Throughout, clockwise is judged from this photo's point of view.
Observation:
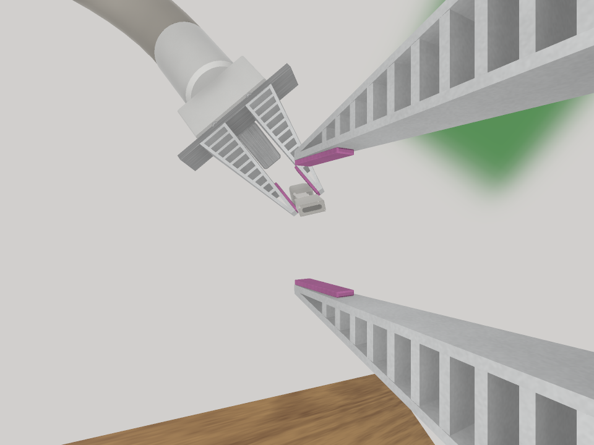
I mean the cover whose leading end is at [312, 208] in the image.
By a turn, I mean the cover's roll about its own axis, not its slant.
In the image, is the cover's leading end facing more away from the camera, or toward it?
Toward
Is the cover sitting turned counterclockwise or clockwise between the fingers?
Clockwise
